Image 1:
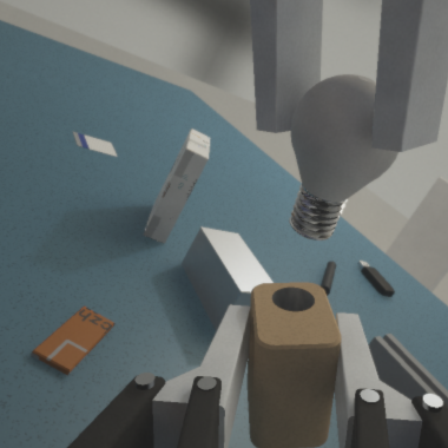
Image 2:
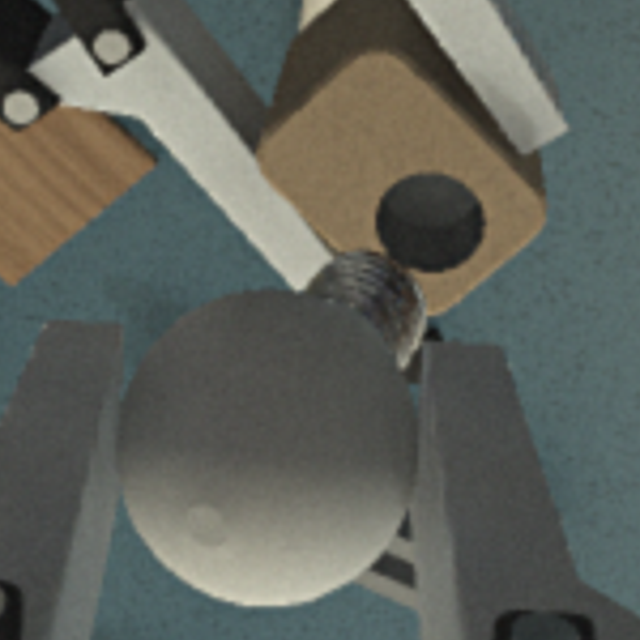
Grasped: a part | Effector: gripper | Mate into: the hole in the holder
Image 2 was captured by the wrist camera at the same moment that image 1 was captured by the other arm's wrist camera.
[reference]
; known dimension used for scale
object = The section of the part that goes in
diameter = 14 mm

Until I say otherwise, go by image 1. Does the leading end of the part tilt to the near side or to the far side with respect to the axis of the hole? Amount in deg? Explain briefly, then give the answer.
If it were straight, the part would be seen about 66° from end-on
It's seen about 57° from end-on
Its back end leans 66 - 57 = 9° to the near side, so its leading end points to the far side
Final answer: 9 degrees to the far side
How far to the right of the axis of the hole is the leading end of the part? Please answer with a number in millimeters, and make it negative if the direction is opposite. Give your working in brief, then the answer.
Leading end at [310, 226], hole at [293, 298]
Gap along the axis ≈ 29.6 mm
Pushed straight in, it lands at [302, 311]
Its miss has a component of 10.3 px right
Scale that way ≈ 3.05 px/mm
Offset = 10.3 / 3.05 = 3.4 mm
Final answer: 3.4
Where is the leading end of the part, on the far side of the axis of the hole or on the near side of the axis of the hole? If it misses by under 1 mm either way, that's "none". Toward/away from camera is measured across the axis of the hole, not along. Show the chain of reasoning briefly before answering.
Image 1: leading end at [310, 226], hole at [293, 298]
Image 2: leading end at [371, 303], hole at [430, 223]
Let g be the gap along the axis, d the offset away from image 1's camera, and s the offset to the right in image 1
s ≈ 3.4 mm
In image 1 it looks 21.2 mm out along the axis: 0.84 g + 0.55 d - 0.01 s = 21.2
In image 2 it looks -6.4 mm across the axis (right is positive): 0.56 d - 0.83 s = -6.4
Solving: g = 29.5 mm, d = -6.4 mm
Final answer: Near side
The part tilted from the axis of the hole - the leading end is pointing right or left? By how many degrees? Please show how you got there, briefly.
Leading end at [310, 226]
30 mm back along its center line: [344, 136]
If it were straight, that would be at [320, 126]
The difference has a component of 24.2 px right
At about 3.75 px/mm, that's 24.2 / 3.75 = 6.5 mm
Its back end leans asin(6.5 / 30) = 13° that way, so its leading end points left
Final answer: 13 degrees left
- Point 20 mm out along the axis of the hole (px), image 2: [428, 294]
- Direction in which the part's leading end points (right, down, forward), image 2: [0.36, -0.23, 0.90]
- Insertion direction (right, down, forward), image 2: [0.10, -0.27, 0.96]
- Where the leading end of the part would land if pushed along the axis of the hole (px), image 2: [382, 196]
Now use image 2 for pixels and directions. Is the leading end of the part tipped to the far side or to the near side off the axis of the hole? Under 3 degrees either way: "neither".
neither
